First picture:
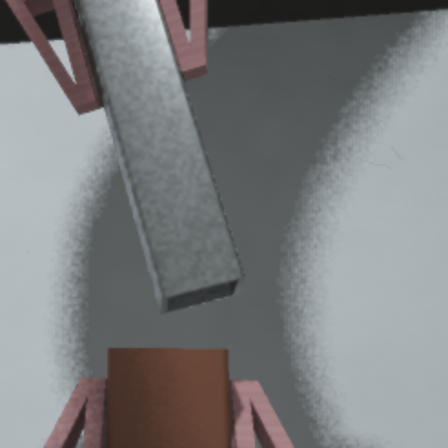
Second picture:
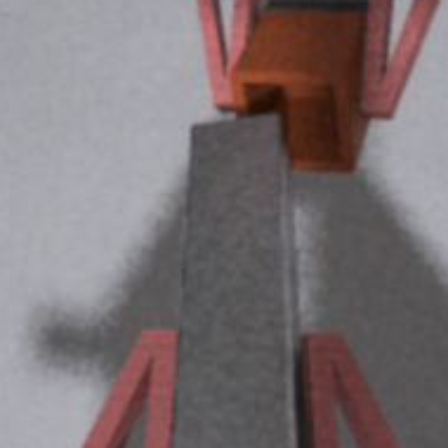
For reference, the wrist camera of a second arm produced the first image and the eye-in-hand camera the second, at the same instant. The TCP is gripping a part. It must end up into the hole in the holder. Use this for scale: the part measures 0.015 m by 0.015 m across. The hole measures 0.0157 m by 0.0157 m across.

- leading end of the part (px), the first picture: (201, 296)
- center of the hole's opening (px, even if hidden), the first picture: (167, 354)
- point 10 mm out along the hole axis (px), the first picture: (167, 298)
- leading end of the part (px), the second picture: (242, 155)
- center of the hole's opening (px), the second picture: (292, 122)
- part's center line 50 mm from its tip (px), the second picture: (241, 387)
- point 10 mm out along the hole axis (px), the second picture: (278, 156)
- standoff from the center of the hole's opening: 10.3 mm
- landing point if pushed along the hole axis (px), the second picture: (258, 120)
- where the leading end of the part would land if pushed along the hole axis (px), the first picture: (202, 355)
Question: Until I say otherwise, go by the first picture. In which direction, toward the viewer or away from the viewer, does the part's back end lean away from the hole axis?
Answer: away
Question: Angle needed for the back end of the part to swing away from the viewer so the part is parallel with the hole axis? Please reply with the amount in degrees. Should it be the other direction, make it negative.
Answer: -2
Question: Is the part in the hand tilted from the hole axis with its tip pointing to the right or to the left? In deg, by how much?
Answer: right, 15 degrees
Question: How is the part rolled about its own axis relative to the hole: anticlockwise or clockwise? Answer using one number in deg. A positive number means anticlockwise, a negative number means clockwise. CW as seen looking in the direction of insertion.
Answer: +1
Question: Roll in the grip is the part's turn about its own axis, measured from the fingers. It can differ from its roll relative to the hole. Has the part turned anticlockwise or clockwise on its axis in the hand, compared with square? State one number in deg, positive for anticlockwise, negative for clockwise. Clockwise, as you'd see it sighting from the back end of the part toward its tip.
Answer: +9
